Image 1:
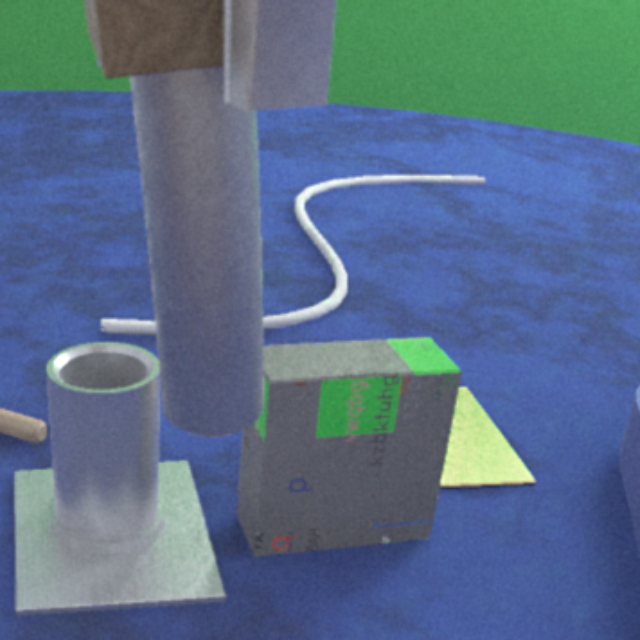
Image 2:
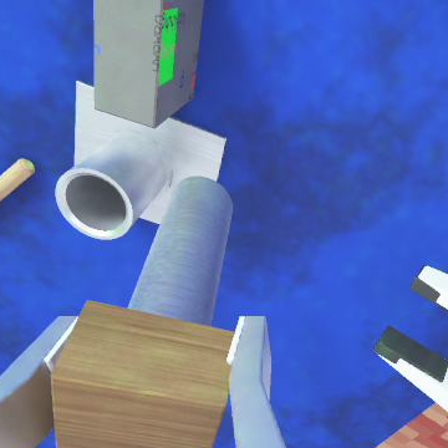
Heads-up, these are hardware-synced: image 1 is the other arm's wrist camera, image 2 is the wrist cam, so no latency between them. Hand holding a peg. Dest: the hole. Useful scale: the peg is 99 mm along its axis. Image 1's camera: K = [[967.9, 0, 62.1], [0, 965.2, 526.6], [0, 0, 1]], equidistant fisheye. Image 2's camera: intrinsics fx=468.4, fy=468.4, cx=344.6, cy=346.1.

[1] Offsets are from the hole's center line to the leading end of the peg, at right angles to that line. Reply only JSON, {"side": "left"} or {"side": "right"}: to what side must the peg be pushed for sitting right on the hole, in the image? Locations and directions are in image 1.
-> {"side": "left"}

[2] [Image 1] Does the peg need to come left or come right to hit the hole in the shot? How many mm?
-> Left, 24.9 mm

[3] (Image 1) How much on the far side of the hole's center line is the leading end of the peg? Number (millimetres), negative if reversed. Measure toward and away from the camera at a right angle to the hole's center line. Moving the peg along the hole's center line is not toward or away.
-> -36.2

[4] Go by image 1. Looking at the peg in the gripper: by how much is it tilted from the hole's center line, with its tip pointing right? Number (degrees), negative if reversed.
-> 5

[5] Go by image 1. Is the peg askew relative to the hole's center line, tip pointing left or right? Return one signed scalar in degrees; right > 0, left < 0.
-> 5

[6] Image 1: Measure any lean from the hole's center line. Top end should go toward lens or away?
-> away

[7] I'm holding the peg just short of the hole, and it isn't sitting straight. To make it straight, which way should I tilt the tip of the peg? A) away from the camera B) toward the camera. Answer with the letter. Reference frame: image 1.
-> B
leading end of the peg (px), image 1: x=213, y=412
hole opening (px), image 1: x=103, y=366
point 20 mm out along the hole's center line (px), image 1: x=101, y=291
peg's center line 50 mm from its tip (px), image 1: x=201, y=190
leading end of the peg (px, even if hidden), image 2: x=203, y=201
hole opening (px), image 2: x=94, y=205
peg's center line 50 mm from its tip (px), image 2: x=178, y=289
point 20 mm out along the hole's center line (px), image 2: x=70, y=228
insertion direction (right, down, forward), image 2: [0.00, -0.62, 0.78]
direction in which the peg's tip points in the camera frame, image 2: [-0.07, -0.72, 0.70]
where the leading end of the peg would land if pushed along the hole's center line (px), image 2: x=208, y=193
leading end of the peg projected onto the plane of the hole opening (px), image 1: x=212, y=443
